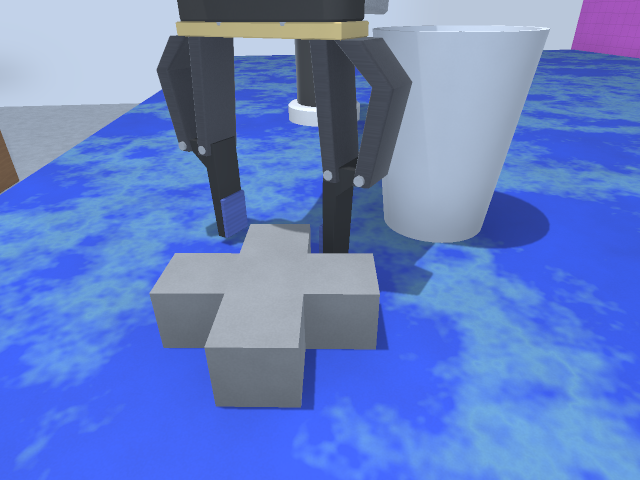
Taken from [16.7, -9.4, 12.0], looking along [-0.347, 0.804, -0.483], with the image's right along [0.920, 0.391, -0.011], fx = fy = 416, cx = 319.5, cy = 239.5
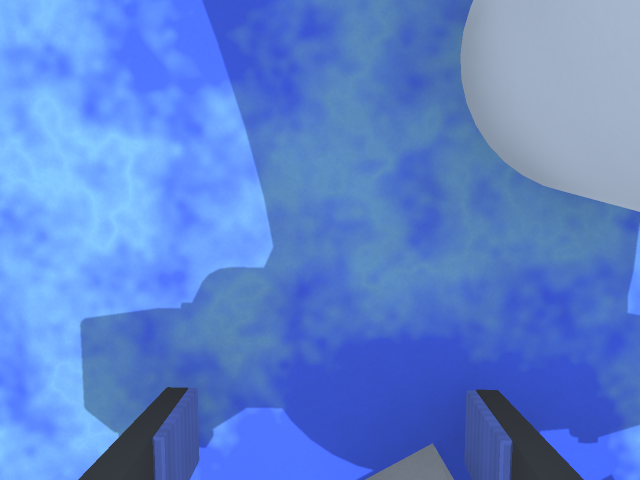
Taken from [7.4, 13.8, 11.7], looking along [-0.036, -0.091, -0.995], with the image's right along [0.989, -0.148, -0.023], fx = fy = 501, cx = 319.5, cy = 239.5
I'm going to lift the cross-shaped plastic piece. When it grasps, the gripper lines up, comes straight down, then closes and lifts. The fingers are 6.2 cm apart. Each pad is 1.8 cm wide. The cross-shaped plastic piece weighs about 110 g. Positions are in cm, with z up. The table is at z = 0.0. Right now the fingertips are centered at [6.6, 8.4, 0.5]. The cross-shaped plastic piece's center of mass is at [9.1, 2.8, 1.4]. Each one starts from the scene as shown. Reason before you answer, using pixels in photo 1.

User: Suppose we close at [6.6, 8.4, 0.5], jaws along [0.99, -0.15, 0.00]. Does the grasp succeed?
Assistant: Open fingertips: [238, 232] and [327, 260]
Their height above the table: 0.5 cm
Way in: clear.
The fingers overlap it by 2.3 cm from their tips.
They only catch its edge, so the first finger pushes it aside.
Answer: No.

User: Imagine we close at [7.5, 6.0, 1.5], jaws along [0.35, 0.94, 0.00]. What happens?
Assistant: Open fingertips: [220, 278] and [316, 231]
Their height above the table: 1.5 cm
Way in: a finger hits the cross-shaped plastic piece at [212, 253].
Answer: A finger hits the cross-shaped plastic piece on the way in.

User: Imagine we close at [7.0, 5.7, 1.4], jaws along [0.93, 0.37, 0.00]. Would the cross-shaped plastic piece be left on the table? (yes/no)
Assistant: Open fingertips: [199, 256] and [323, 256]
Their height above the table: 1.4 cm
Way in: clear.
The fingers overlap it by 1.4 cm from their tips.
Width at the pads: 3.0 cm
Once gripped, the pads press on it head-on.
Weight: about 110 g
Center of mass: [271, 299], 3.7 cm horizontally from the middle of where it's gripped
The pads can hold that.
Answer: no
